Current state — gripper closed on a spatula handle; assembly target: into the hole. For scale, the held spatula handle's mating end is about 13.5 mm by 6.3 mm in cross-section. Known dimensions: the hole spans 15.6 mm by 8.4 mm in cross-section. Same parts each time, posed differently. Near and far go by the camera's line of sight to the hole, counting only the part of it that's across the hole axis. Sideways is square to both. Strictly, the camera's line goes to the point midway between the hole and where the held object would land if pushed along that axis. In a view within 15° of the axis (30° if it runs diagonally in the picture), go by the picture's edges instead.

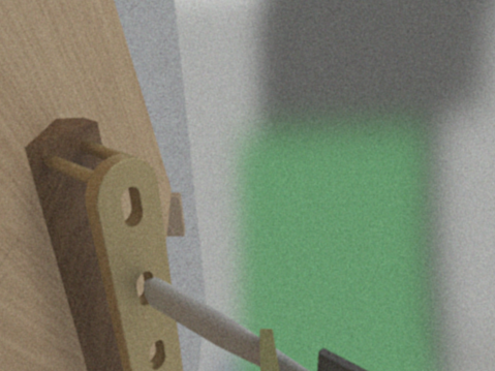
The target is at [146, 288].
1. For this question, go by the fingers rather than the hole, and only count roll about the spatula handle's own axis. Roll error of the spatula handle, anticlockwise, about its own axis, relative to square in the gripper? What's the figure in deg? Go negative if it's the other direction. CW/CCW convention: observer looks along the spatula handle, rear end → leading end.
0
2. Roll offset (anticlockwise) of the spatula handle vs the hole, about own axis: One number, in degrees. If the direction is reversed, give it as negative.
0
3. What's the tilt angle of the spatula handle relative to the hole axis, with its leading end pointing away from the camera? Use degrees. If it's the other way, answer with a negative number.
0
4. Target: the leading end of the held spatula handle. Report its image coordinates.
[147, 288]

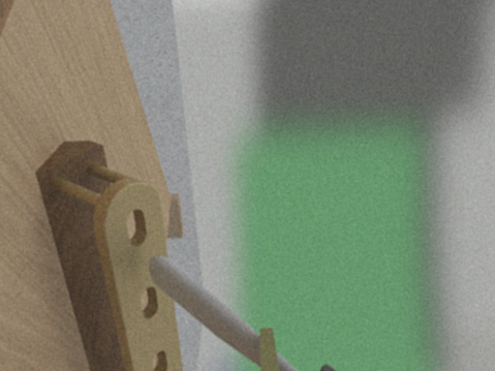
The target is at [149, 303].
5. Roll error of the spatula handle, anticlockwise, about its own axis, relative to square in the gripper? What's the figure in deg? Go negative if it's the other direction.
0
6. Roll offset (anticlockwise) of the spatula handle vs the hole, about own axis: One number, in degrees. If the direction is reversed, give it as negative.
0
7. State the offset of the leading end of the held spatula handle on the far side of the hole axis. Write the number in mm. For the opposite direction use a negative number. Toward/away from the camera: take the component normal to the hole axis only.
-16.9
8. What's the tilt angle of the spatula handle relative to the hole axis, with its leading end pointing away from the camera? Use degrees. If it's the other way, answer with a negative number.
-5
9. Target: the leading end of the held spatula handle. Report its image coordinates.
[152, 264]

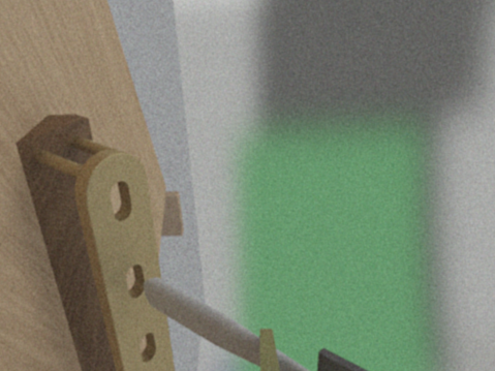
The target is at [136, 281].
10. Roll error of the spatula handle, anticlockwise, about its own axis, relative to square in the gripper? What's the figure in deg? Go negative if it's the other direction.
0
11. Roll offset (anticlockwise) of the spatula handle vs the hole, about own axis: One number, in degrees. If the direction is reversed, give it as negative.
0
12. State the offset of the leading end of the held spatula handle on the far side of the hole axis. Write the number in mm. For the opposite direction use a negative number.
0.0
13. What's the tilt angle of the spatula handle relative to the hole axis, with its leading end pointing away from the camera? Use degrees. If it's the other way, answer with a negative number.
0
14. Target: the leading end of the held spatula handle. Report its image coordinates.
[147, 288]

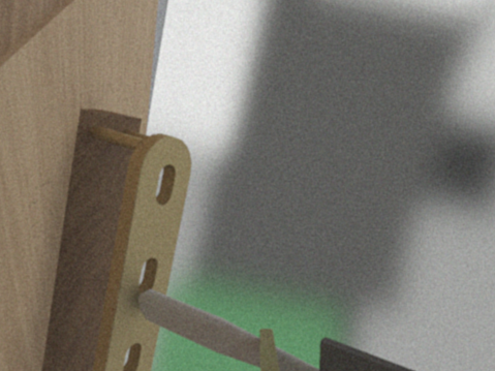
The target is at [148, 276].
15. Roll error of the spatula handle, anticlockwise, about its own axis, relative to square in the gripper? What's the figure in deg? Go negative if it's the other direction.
-5
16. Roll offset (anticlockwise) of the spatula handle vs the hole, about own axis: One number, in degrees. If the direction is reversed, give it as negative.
+18
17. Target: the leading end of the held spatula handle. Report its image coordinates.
[142, 302]

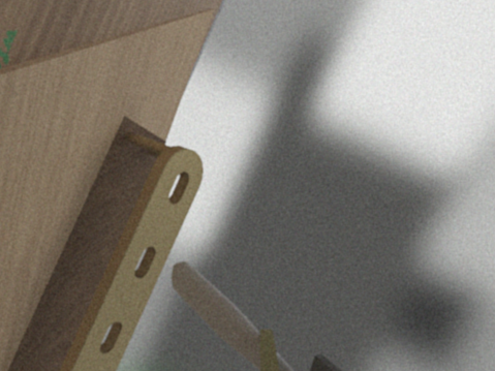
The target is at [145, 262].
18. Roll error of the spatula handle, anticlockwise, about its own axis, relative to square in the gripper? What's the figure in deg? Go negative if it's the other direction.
-16
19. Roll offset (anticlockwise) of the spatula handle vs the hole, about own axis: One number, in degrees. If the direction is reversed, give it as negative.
+25
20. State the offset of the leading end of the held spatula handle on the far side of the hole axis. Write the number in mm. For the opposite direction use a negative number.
-6.4
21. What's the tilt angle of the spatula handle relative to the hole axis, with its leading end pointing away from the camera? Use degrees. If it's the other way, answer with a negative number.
+10
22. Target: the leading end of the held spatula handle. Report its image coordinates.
[176, 271]

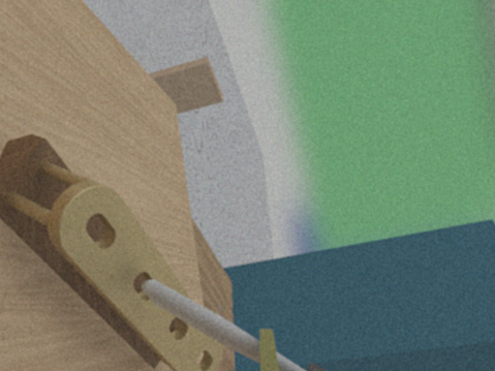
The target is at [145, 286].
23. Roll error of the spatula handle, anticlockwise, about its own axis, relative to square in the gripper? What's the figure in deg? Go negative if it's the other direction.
+24
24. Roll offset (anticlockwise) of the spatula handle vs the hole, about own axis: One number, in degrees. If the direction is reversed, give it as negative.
+1
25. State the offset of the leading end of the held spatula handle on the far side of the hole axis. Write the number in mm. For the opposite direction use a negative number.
-3.9
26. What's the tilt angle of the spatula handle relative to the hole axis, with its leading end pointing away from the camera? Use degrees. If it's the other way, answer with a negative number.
0
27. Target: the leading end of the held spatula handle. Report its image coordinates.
[147, 288]

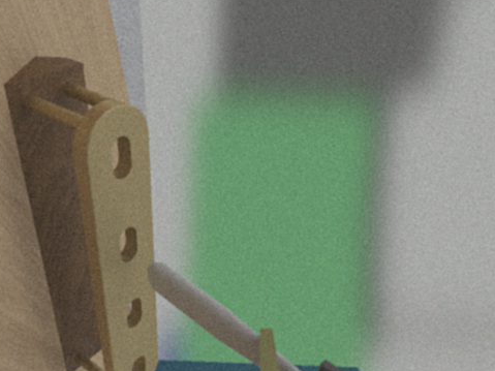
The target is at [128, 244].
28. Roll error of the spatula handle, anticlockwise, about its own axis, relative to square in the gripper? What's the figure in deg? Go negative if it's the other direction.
-1
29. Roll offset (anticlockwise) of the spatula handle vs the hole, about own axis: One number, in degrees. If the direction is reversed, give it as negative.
0
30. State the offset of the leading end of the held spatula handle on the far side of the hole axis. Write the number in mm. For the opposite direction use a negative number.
+11.4
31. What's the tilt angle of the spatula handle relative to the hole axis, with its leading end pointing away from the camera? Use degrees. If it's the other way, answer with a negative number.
+4
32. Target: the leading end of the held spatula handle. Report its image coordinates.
[151, 271]
